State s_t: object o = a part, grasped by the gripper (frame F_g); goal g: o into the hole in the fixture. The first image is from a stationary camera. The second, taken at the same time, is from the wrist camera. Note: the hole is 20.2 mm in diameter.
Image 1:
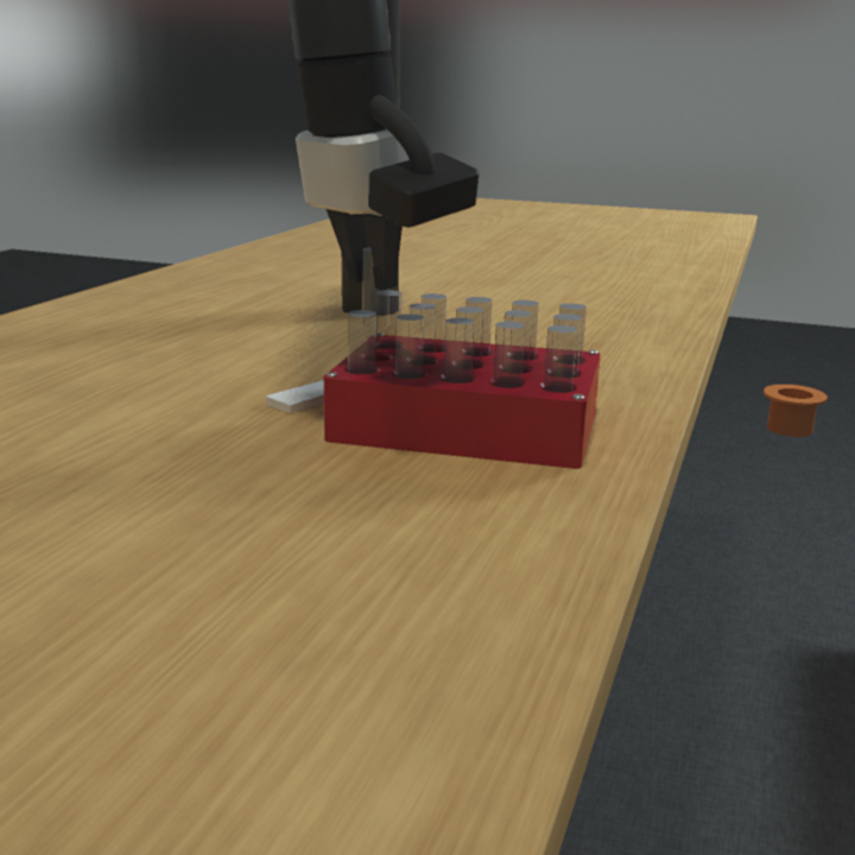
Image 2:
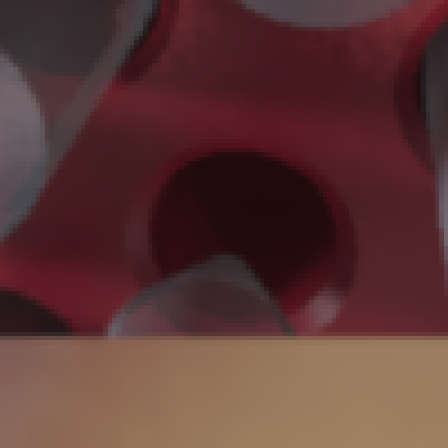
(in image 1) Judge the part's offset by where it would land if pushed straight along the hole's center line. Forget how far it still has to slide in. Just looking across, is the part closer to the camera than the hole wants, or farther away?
farther away
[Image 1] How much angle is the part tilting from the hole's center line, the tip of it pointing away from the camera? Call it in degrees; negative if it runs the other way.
0
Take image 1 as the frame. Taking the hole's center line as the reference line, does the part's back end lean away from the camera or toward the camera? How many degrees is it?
0 degrees
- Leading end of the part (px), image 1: [376, 349]
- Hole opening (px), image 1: [376, 356]
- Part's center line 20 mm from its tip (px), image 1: [376, 321]
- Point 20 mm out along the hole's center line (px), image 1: [376, 328]
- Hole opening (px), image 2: [240, 247]
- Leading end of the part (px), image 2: [226, 276]
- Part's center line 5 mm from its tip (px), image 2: [220, 303]
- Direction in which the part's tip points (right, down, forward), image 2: [0.16, -0.24, 0.96]
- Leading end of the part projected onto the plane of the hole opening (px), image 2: [232, 251]
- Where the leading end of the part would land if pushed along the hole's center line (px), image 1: [376, 356]
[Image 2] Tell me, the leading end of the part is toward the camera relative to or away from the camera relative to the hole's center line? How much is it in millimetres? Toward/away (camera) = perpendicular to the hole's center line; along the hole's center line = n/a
1 mm away
